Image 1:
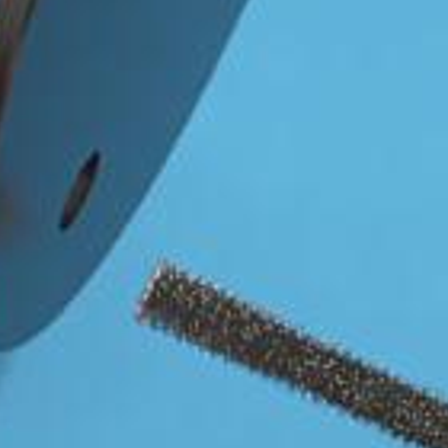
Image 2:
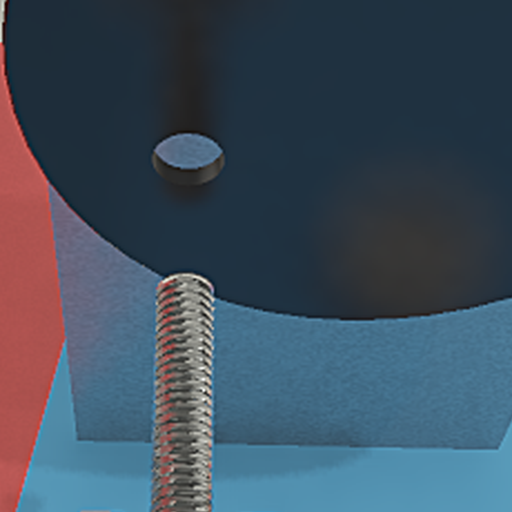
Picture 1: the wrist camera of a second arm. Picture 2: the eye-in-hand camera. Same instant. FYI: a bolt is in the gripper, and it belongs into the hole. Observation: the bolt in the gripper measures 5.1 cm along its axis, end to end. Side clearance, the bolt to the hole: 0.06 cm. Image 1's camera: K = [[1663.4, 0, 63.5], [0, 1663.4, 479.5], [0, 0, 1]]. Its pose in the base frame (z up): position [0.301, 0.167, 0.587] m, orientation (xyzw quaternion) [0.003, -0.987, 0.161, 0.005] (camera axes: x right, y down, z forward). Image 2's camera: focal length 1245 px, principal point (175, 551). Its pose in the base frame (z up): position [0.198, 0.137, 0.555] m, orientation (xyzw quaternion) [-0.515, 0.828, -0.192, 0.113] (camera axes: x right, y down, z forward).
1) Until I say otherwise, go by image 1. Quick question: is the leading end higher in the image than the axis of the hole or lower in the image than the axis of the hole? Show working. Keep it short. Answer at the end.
Leading end at (149, 289), hole at (79, 191)
Gap along the axis ≈ 8.9 mm
Pushed straight in, it lands at (77, 255)
Its miss has a component of 58.3 px down in the image
Scale that way ≈ 9.44 px/mm
Offset = 58.3 / 9.44 = 6.2 mm
Answer: Lower
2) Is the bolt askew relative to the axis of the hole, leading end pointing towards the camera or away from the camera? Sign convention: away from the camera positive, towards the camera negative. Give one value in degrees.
0
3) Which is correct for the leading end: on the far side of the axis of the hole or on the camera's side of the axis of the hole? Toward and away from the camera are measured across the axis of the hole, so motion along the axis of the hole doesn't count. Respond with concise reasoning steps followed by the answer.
Image 1: leading end at (149, 289), hole at (79, 191)
Image 2: leading end at (185, 289), hole at (188, 160)
Let g be the gap along the axis, d the offset away from image 1's camera, and s the offset downward in image 1
s ≈ 6.2 mm
In image 1 it looks 11.5 mm out along the axis: 0.98 g + 0.2 d = 11.5
In image 2 it looks 16.6 mm out along the axis: 0.73 g + 0.62 d + 0.29 s = 16.6
Solving: g = 9.0 mm, d = 13.2 mm
Answer: Far side
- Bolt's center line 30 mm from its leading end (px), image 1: (397, 408)
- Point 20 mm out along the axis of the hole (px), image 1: (255, 275)
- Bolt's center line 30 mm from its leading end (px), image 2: (181, 484)
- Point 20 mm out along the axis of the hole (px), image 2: (185, 287)
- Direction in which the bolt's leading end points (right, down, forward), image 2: [0.02, -0.90, 0.44]
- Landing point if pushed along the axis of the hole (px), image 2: (186, 237)
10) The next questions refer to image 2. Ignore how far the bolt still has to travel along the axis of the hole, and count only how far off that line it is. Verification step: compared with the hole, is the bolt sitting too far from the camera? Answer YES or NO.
YES
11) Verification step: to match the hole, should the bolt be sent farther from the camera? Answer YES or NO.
NO
